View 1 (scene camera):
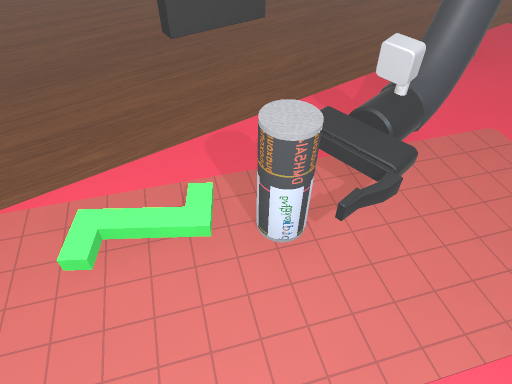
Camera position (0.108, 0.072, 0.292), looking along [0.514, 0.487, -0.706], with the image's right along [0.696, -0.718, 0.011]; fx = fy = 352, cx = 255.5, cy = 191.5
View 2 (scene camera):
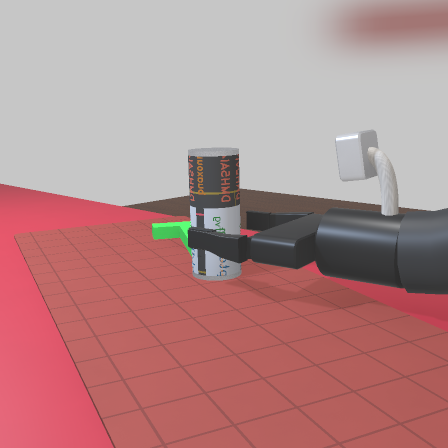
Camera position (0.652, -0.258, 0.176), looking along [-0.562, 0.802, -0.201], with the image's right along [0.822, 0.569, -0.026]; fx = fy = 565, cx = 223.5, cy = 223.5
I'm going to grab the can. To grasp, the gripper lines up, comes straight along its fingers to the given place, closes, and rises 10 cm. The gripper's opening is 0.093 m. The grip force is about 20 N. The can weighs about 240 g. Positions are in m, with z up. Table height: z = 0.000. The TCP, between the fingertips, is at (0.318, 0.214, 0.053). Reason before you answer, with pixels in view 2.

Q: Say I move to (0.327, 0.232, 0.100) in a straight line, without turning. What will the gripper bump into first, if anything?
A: Path of the gripper's tip: (221, 227) to (236, 181)
Height above the table: 0.053 m to 0.100 m
Nothing is in the way.
Answer: Nothing
